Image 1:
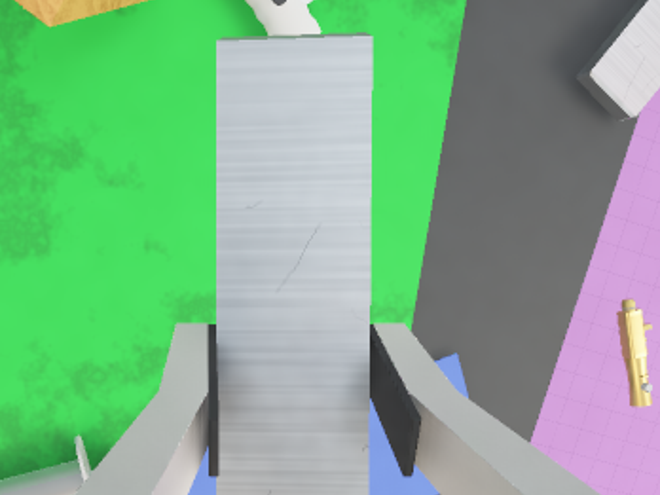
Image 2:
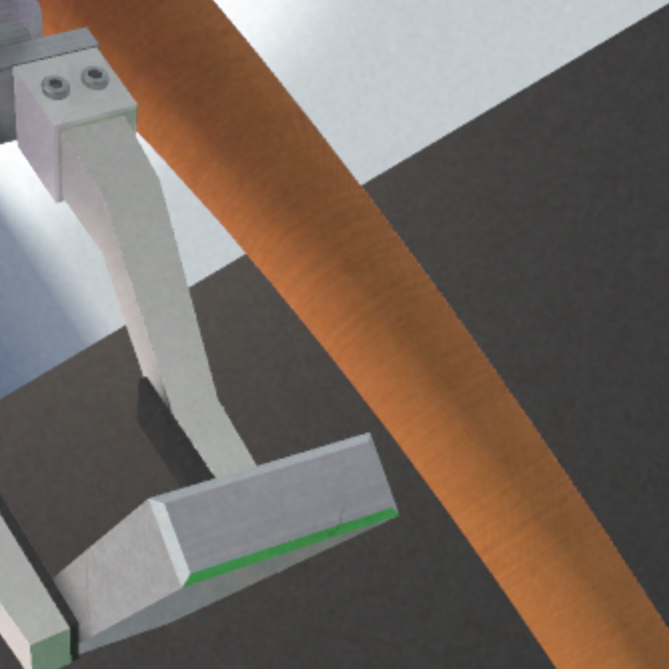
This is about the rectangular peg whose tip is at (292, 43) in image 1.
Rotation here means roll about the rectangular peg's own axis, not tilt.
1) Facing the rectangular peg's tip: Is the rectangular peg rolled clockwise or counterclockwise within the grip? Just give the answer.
clockwise

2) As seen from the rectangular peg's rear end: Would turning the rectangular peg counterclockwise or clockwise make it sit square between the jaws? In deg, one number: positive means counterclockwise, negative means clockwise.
-5

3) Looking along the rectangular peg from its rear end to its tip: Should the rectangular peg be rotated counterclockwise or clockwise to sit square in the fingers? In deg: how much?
5° clockwise
